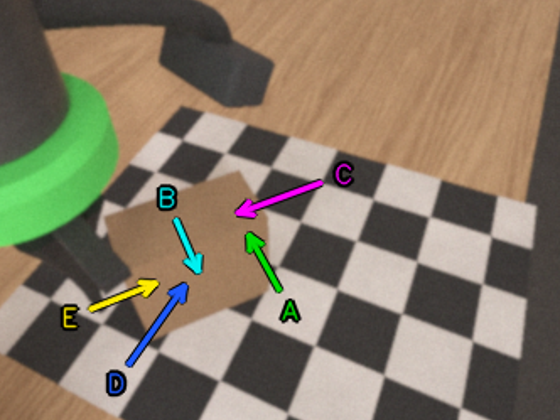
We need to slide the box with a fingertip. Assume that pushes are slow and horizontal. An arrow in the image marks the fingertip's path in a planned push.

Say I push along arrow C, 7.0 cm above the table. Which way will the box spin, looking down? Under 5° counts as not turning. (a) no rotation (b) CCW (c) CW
a
